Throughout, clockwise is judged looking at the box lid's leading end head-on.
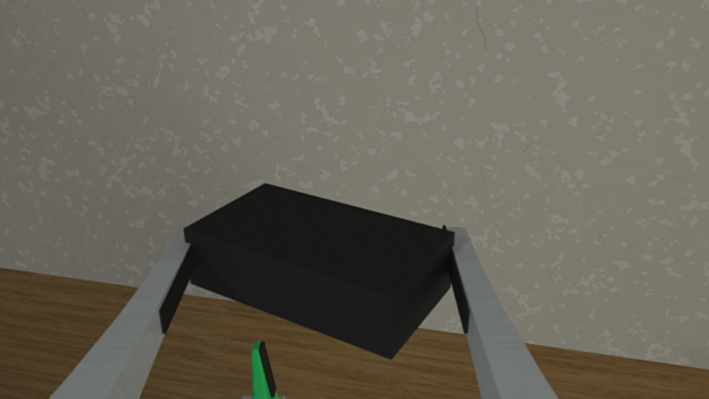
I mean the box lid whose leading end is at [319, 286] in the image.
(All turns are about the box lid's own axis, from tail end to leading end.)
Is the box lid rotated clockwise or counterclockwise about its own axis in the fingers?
counterclockwise
